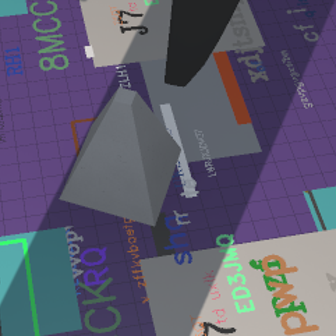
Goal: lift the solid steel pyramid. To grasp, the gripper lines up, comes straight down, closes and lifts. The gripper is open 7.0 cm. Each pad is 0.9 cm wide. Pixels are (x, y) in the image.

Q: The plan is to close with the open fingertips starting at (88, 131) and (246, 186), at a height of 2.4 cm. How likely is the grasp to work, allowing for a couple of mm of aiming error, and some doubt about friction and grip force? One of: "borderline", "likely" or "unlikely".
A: borderline
